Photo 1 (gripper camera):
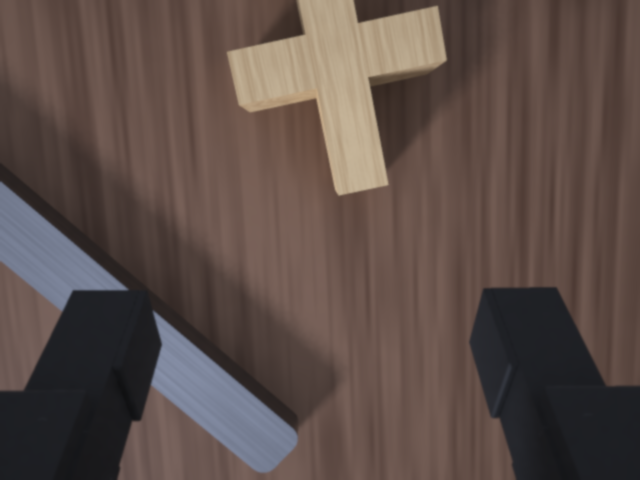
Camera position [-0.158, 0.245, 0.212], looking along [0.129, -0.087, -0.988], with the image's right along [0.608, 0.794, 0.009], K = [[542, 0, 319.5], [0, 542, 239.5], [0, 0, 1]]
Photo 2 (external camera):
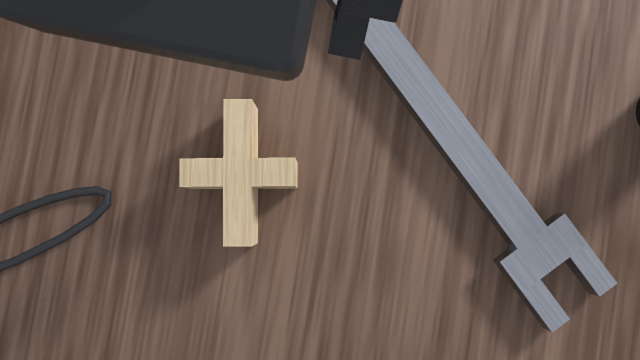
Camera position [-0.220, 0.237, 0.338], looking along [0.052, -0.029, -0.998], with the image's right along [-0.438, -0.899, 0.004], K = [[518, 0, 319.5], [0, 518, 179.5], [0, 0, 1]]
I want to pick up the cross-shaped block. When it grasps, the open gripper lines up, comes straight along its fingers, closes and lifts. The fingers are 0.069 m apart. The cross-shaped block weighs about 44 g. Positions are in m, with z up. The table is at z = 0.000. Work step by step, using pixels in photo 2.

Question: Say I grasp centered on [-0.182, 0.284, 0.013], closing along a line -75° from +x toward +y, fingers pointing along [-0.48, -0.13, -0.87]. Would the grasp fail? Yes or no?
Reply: Open fingertips: [182, 225] and [266, 153]
Their height above the table: 0.013 m
Way in: a finger hits the cross-shaped block at [243, 123].
Answer: Yes
